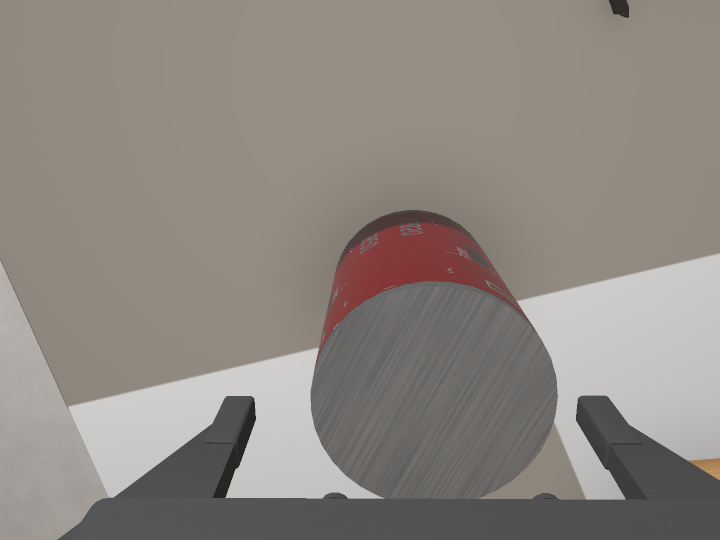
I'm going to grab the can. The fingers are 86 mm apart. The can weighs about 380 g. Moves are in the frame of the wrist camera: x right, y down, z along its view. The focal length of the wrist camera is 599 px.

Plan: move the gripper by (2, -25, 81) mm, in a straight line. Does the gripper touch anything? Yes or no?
Yes
